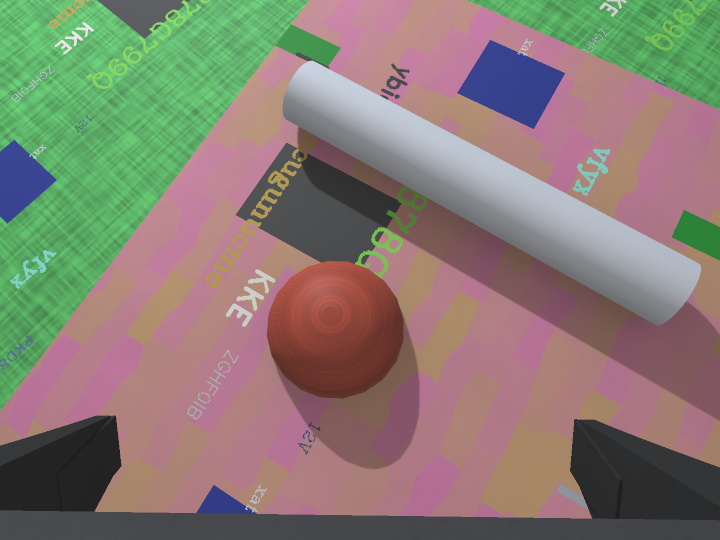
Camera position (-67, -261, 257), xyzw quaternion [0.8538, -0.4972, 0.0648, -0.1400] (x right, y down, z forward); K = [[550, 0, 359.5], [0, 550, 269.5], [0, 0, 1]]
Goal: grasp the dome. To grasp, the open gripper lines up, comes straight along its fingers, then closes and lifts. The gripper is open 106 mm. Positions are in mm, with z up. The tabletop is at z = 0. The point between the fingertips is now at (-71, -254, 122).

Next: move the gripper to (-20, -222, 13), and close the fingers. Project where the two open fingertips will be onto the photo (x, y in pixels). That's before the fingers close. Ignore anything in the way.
(236, 305) and (468, 306)

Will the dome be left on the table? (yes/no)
no

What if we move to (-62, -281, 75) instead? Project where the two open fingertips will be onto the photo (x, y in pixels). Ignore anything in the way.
(269, 461) and (612, 464)

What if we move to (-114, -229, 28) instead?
(108, 511) and (382, 515)

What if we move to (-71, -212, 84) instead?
(69, 373) and (404, 375)

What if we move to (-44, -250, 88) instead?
(211, 356) and (558, 358)

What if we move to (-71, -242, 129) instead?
(66, 414) and (532, 417)

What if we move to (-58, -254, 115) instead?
(162, 396) and (581, 399)

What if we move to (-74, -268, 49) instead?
(236, 470) and (535, 473)

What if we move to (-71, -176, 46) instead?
(48, 339) and (316, 340)
